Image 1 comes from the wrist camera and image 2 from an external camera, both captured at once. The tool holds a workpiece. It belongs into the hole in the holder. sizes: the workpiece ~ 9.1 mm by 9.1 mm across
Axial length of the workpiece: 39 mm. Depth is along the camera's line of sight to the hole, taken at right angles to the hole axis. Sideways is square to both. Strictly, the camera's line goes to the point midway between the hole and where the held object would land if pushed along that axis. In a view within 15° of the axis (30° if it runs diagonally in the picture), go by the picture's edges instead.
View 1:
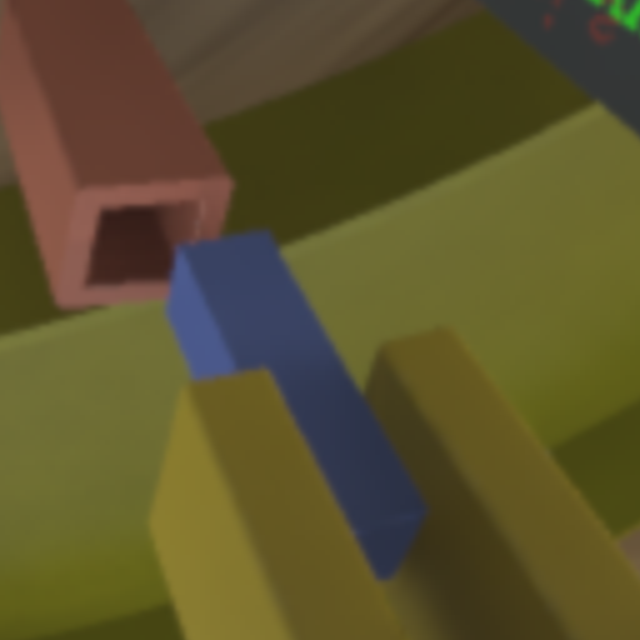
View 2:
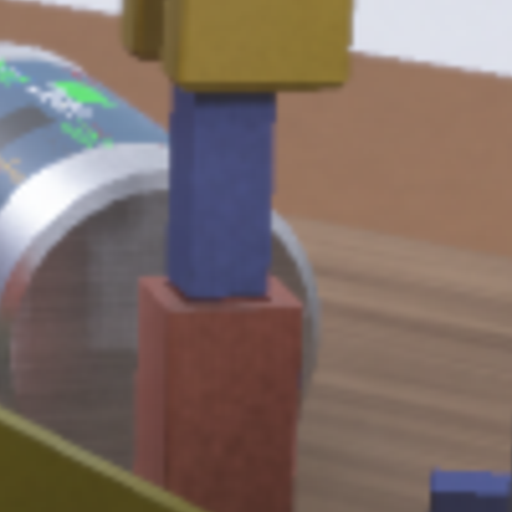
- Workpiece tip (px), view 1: x=215, y=269
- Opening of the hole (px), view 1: x=143, y=245
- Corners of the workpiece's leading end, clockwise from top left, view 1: x=177, y=242, x=266, y=228, x=250, y=295, x=164, y=308
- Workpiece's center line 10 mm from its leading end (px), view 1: x=246, y=333
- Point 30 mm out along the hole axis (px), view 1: x=233, y=458
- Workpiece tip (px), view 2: x=217, y=288
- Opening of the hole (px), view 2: x=220, y=291
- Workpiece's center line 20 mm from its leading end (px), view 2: x=222, y=107
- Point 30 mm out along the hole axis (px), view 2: x=230, y=22
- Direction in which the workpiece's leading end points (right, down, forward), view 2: [-0.01, 0.90, 0.44]
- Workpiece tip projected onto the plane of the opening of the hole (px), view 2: x=216, y=308
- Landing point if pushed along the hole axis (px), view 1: x=208, y=256

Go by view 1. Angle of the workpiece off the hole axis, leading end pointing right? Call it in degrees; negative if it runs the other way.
0.0

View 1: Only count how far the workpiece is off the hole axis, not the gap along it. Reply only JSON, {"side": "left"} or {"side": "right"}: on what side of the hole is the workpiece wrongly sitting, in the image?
{"side": "right"}

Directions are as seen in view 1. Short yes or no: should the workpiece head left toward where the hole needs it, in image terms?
Yes

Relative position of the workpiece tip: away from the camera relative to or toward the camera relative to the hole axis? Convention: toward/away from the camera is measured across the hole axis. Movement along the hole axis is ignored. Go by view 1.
Away

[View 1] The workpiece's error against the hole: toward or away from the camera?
Away

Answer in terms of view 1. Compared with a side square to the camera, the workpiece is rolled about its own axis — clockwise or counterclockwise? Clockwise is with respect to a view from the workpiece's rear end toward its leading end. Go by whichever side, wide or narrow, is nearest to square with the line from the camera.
Clockwise

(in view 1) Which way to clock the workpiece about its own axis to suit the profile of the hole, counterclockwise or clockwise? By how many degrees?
Clockwise, 2.6 deg

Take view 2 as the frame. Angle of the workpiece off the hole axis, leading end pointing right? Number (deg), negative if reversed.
0.4

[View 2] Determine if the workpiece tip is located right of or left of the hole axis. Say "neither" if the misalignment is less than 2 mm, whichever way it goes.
neither
